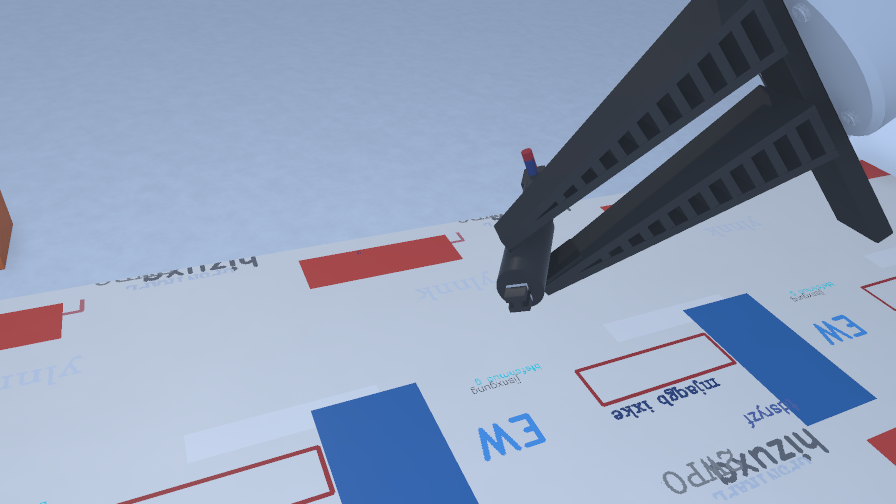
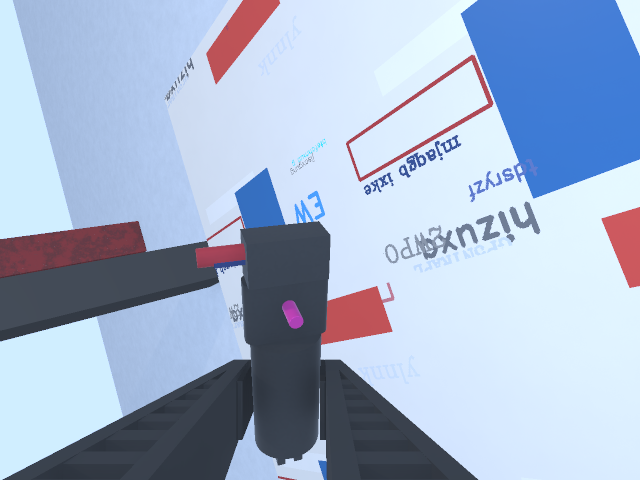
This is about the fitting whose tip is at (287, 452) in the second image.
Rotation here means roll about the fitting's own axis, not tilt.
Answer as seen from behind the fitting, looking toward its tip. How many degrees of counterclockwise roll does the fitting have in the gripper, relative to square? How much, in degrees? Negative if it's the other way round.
+18

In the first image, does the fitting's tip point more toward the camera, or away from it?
toward

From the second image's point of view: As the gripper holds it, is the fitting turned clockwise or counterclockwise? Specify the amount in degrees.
counterclockwise, 18 deg
